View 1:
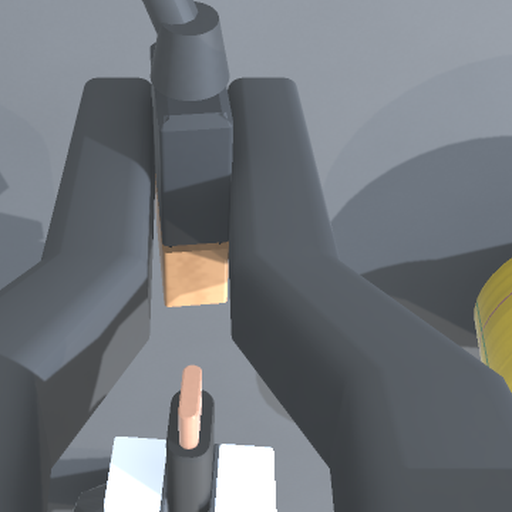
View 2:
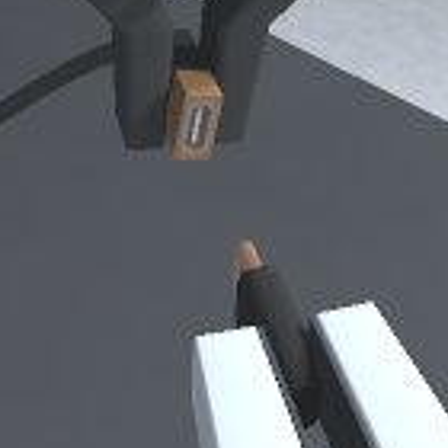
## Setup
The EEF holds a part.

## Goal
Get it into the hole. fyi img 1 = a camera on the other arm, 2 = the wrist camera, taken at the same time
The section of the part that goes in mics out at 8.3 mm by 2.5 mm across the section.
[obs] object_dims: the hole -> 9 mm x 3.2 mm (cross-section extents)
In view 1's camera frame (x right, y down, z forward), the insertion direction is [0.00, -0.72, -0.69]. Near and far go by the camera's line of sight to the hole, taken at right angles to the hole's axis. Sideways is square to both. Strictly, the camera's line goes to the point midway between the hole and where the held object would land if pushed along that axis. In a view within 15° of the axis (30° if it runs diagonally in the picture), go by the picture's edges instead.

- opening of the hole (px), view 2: (198, 128)
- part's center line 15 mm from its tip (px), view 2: (272, 336)
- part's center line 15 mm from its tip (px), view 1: (190, 455)
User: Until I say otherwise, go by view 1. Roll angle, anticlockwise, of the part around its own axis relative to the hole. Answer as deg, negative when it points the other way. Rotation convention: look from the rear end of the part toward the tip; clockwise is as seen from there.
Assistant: +10
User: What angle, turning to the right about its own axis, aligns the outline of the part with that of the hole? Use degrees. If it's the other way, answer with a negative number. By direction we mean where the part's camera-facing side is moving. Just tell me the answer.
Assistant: +10
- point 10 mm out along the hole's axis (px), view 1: (190, 319)
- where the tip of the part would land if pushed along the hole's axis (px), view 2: (195, 146)
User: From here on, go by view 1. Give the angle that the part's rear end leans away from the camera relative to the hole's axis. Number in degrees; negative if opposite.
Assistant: -1
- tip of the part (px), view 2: (242, 263)
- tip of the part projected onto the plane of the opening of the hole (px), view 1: (189, 233)
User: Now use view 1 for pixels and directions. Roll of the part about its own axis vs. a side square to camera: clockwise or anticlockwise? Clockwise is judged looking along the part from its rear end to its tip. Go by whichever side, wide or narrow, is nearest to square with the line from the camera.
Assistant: anticlockwise
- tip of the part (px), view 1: (190, 390)
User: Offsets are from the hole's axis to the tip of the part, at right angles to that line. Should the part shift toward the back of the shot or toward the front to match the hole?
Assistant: Toward the front
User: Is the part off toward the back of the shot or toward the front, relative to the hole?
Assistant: Toward the back
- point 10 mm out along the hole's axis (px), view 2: (213, 164)
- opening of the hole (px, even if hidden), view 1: (190, 258)
